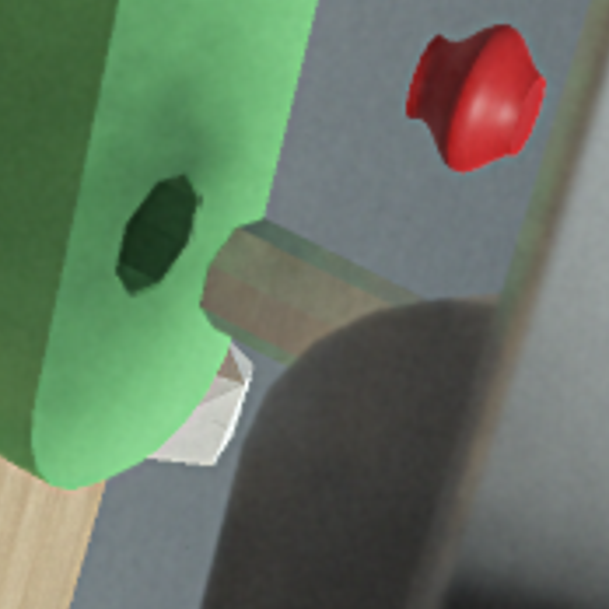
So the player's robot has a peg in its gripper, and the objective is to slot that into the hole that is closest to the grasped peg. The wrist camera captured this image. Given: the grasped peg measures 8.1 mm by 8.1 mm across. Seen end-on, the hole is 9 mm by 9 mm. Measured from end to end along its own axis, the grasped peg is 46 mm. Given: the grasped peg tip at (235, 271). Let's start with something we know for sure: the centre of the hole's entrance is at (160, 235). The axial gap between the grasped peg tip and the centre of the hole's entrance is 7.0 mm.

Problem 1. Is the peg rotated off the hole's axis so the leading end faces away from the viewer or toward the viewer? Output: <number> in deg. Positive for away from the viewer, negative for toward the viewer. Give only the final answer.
0.0
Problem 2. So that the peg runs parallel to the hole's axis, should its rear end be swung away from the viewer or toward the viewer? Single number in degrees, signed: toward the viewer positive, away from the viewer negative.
0.0
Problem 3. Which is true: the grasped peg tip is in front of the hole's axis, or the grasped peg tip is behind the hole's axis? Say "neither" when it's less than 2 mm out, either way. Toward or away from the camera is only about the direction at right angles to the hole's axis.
neither
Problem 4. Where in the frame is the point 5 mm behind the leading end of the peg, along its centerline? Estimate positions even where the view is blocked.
(291, 300)
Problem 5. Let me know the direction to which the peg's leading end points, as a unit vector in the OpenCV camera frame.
[-0.84, -0.43, 0.33]
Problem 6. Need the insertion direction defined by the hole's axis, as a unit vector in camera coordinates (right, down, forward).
[-0.84, -0.42, 0.33]
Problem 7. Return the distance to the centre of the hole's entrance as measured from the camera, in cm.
16.2 cm
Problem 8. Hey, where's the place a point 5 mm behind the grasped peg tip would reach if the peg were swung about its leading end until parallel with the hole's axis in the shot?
(291, 300)
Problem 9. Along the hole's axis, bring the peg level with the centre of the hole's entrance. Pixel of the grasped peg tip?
(159, 233)
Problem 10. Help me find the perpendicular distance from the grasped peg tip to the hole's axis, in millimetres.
0.2
